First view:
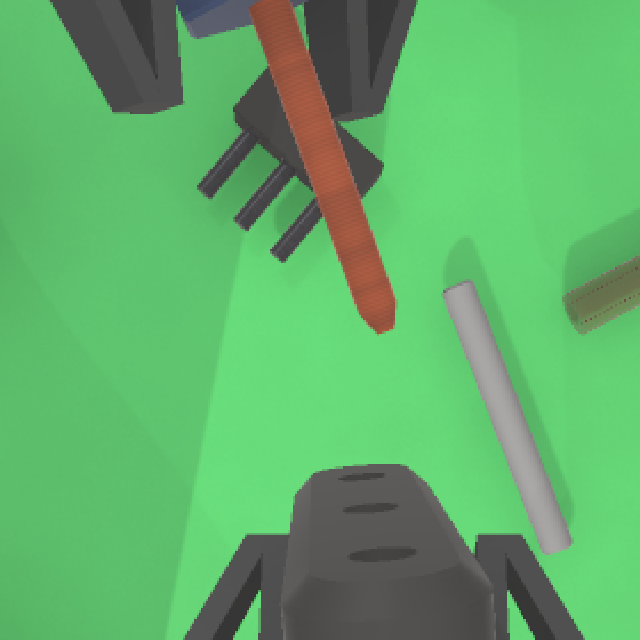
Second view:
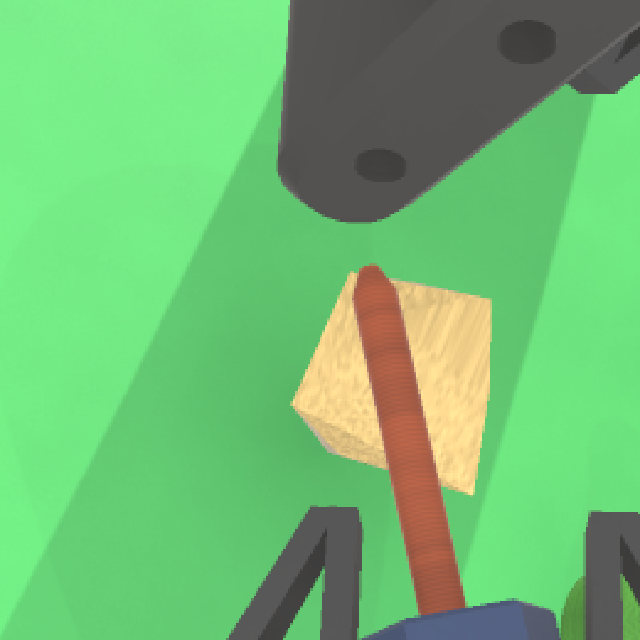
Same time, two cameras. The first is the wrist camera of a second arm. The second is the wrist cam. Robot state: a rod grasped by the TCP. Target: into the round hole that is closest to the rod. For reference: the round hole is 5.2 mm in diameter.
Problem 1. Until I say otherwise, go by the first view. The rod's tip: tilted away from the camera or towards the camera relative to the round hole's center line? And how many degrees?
away, 2.6°

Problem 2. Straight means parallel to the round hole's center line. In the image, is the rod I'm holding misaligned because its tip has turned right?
Yes

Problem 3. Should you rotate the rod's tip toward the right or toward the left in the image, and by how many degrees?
Toward the left, 15.4°

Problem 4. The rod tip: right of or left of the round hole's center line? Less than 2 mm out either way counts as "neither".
right

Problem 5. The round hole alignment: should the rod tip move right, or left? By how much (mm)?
left, 3.7 mm

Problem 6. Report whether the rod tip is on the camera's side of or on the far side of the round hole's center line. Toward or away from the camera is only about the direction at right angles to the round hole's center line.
camera's side

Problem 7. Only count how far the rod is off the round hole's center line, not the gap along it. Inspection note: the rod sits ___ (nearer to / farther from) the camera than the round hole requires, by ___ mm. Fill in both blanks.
Nearer to, 4.3 mm
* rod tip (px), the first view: (386, 331)
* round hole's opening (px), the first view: (362, 476)
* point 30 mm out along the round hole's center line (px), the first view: (337, 186)
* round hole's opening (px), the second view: (380, 166)
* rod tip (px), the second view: (369, 269)
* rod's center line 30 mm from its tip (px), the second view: (439, 595)
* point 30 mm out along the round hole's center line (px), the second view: (366, 449)
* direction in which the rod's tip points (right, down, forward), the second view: [-0.21, -0.96, 0.20]
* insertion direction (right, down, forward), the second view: [0.02, -0.94, 0.34]
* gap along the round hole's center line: 15.2 mm
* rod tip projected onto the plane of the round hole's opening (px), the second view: (376, 127)
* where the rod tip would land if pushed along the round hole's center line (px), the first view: (397, 479)

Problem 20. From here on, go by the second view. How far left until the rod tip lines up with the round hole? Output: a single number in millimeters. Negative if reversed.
-0.6

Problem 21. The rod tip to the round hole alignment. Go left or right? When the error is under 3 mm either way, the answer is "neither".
neither

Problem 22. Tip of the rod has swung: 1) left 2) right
1

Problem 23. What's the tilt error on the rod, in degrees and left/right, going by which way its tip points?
14.1° left
